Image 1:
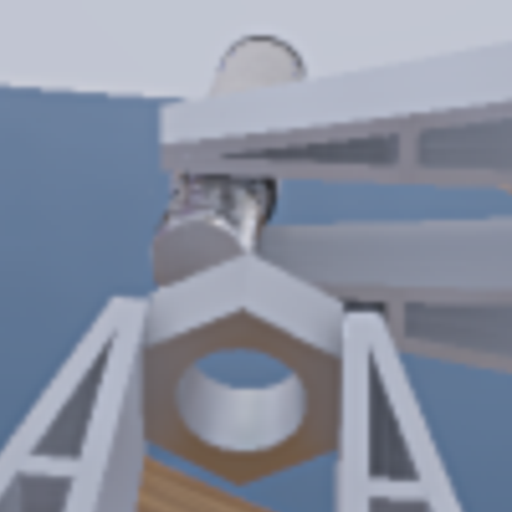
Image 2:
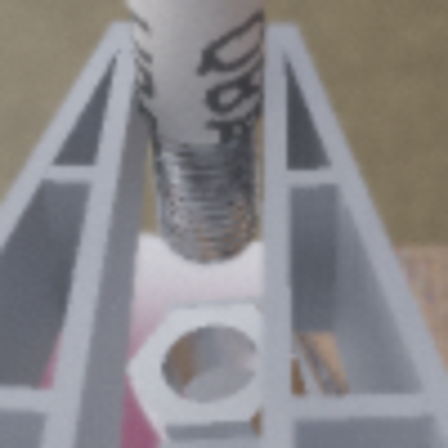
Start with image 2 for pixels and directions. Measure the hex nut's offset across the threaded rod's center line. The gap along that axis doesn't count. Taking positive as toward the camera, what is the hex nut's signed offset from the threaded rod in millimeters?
+7.3 mm
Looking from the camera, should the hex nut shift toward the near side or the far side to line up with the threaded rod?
Far side
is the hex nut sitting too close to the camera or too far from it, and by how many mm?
too close to the camera, 7.3 mm
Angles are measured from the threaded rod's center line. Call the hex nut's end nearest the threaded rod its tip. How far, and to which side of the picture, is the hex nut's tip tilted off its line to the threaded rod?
9° to the left
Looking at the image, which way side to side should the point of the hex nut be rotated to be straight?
Right
